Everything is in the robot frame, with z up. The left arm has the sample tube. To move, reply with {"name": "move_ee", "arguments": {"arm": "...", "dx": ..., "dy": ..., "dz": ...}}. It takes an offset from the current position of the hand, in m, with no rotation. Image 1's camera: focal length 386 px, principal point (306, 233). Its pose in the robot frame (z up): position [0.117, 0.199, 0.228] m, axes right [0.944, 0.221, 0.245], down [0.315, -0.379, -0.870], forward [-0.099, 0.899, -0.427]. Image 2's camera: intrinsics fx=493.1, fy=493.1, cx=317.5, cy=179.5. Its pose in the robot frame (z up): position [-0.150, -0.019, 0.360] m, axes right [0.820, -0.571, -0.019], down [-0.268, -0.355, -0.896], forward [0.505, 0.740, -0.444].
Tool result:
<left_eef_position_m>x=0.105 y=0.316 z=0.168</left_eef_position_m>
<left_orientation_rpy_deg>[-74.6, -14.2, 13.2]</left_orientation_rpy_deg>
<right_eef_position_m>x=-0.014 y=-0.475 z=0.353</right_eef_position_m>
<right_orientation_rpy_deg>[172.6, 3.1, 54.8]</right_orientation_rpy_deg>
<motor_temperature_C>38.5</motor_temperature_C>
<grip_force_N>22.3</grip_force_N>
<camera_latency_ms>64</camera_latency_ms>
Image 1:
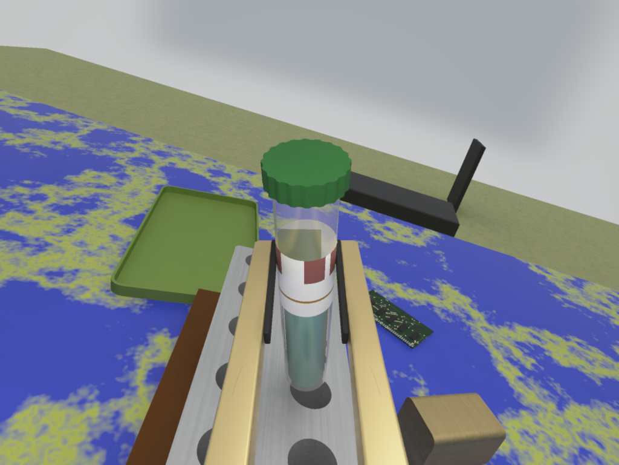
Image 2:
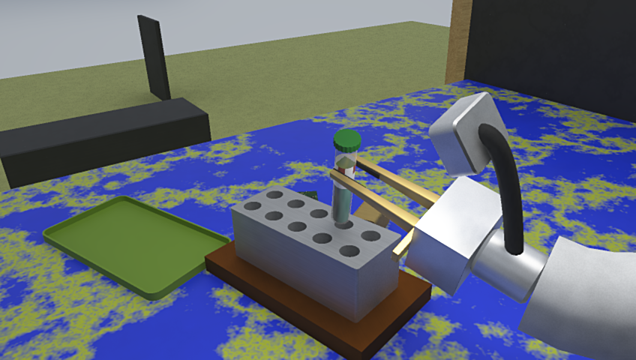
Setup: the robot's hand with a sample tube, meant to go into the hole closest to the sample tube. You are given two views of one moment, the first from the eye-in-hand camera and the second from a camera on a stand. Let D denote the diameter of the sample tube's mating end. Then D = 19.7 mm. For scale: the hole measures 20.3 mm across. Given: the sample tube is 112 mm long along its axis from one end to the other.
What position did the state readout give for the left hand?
x=0.105 y=0.316 z=0.168
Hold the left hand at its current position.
{"name": "move_ee", "arguments": {"arm": "left", "dx": 0.000, "dy": 0.000, "dz": 0.000}}
